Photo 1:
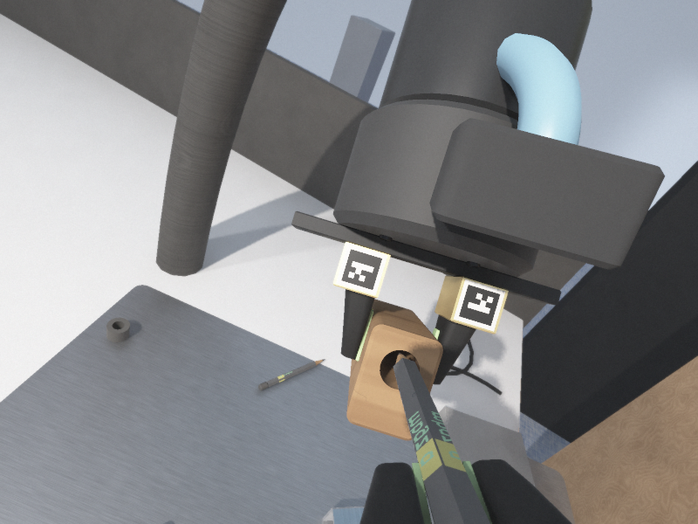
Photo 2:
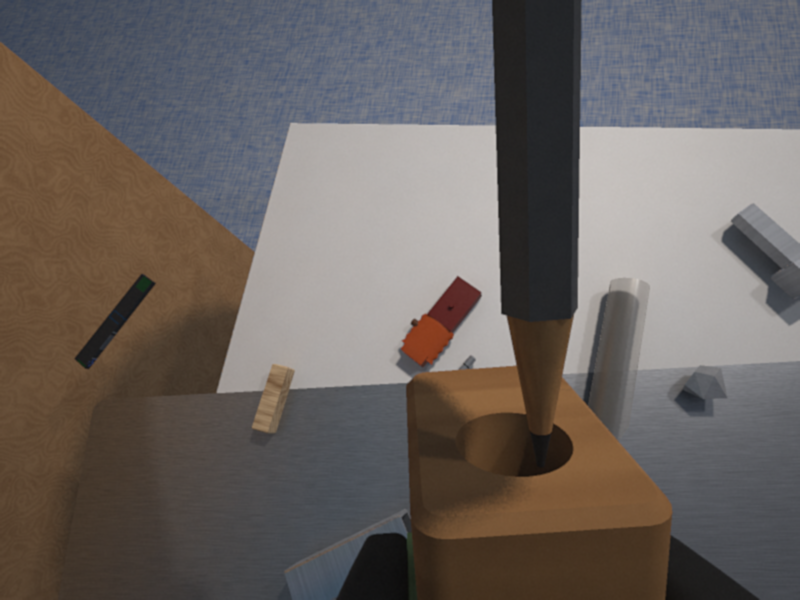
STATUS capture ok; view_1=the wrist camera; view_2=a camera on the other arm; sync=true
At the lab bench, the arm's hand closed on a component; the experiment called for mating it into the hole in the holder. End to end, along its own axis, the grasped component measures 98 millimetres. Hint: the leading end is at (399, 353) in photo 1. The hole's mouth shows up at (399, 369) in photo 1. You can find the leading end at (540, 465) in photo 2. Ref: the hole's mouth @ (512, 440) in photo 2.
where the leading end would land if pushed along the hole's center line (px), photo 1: (399, 353)
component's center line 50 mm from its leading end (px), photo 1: (423, 419)
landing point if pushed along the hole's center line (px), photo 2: (540, 466)
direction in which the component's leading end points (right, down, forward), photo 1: [0.03, -0.04, 1.00]
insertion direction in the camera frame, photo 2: [0.08, 0.97, 0.24]
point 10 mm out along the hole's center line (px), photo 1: (402, 379)
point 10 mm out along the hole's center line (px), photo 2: (511, 363)
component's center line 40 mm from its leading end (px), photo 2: (537, 61)

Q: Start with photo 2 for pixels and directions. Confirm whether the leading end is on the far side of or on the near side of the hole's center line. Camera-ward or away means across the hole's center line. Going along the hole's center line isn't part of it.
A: near side

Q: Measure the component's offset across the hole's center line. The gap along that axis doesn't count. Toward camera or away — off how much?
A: 4.7 mm toward the camera.
